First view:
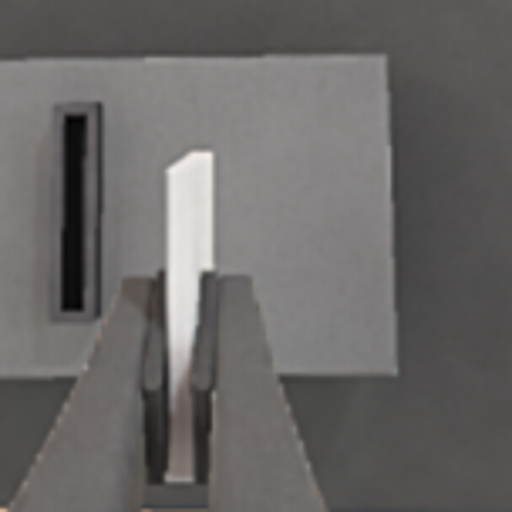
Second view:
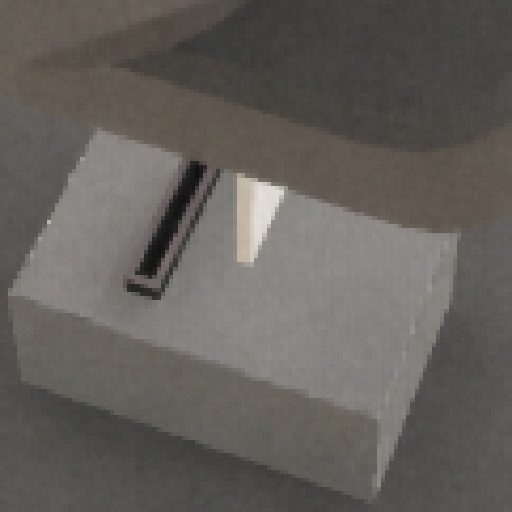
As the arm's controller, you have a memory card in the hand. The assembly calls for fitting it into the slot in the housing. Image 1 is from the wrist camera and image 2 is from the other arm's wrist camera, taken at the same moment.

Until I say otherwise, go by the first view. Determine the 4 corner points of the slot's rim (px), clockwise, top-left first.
[63, 113], [87, 113], [84, 311], [60, 311]

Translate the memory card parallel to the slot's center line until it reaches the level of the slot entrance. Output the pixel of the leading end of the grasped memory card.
[214, 243]

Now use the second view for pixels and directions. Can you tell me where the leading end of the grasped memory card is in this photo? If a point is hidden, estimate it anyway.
[272, 201]

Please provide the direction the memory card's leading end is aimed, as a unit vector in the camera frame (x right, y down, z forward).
[0.06, 0.62, 0.78]

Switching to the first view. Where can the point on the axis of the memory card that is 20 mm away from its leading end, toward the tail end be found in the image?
[190, 295]

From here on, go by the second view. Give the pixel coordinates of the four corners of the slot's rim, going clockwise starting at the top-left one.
[193, 154], [211, 159], [153, 279], [134, 273]

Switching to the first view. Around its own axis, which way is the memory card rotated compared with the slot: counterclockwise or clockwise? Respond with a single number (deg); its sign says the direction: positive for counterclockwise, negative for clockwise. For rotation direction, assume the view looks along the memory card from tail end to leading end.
0

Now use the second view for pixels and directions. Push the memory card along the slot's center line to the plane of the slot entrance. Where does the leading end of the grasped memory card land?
[272, 270]

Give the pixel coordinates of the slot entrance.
[173, 215]

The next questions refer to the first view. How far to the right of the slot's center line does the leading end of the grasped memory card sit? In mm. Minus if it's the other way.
+18

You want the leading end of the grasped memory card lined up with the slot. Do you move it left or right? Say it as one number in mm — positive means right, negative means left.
-18

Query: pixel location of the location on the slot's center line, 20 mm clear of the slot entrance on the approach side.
[37, 226]

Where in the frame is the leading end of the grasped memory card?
[203, 262]

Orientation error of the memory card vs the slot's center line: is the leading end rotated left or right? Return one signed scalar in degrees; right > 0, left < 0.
-1

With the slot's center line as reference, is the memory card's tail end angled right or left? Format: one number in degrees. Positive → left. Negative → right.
-1

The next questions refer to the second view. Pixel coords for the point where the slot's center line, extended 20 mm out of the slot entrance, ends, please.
[169, 139]

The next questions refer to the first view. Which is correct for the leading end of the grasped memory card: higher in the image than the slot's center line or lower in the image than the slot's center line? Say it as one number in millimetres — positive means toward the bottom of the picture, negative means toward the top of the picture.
+4

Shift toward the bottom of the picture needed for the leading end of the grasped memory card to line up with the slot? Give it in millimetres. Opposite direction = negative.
-4

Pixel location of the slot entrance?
[73, 211]

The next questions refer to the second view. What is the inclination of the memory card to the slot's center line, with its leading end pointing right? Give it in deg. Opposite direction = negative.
-1
